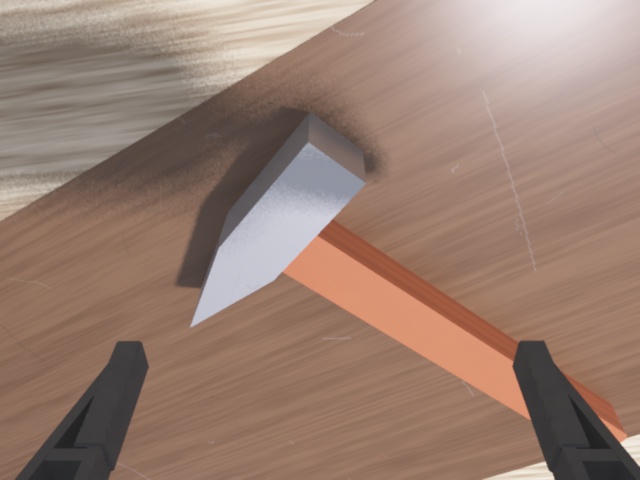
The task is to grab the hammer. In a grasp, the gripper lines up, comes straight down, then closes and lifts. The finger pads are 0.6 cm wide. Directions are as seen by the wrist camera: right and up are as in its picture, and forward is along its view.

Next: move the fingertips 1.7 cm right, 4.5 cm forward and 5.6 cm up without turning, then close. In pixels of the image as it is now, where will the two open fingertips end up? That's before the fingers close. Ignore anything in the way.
(246, 145) and (520, 143)

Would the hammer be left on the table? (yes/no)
yes
